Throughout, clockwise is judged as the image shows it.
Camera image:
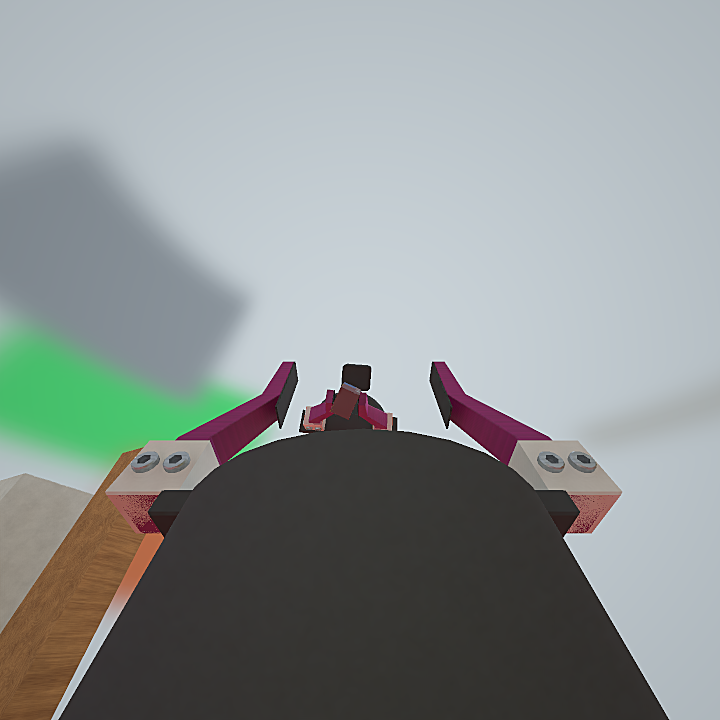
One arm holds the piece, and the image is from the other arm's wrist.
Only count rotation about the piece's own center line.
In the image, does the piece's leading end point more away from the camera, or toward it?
Toward

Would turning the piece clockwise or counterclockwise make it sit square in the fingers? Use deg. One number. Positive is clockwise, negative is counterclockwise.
-20

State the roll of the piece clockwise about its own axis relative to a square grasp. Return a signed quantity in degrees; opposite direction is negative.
20
